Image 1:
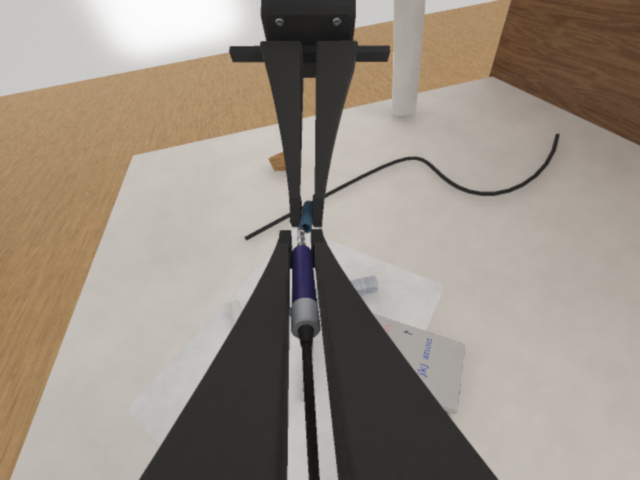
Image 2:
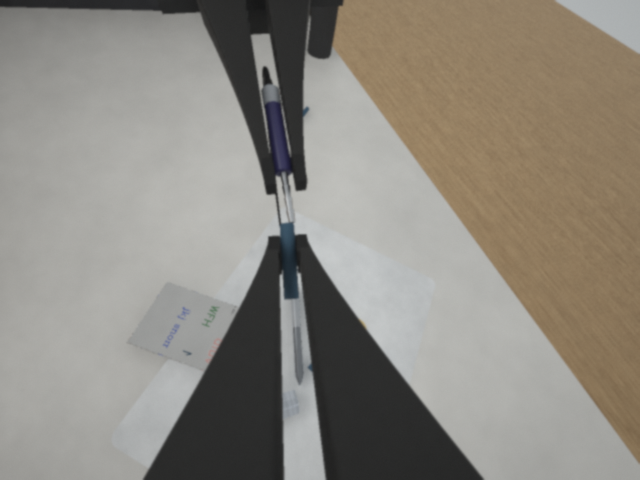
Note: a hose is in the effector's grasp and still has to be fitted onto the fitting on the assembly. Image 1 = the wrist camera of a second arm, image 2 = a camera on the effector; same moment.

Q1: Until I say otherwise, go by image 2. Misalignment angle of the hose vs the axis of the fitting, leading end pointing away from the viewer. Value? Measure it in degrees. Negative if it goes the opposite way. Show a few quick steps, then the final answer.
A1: If it were straight, the hose would be seen about 74° from end-on
It's seen about 75° from end-on
Its tail end leans 75 - 74 = 1° away from the viewer, so its leading end points toward the viewer
Answer: -1

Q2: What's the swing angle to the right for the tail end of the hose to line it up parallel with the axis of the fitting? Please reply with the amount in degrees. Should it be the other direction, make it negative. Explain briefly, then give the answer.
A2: Leading end at (286, 224)
30 mm back along its center line: (290, 286)
If it were straight, that would be at (296, 285)
The difference has a component of 6.1 px to the left
At about 2.14 px/mm, that's 6.1 / 2.14 = 2.9 mm
Its tail end leans asin(2.9 / 30) = 6° that way, so its leading end points to the right
Answer: 6
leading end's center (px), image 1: (305, 228)
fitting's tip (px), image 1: (300, 228)
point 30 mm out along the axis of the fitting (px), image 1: (299, 208)
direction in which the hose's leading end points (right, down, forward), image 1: [-0.01, 0.46, -0.89]
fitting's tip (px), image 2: (292, 222)
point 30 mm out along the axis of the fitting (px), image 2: (302, 283)
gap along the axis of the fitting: 0.5 mm
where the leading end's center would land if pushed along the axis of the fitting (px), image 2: (286, 223)
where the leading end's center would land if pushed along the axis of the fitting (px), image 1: (305, 228)

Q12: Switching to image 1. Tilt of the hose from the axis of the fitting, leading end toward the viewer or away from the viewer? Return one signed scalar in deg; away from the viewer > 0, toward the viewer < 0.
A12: -1
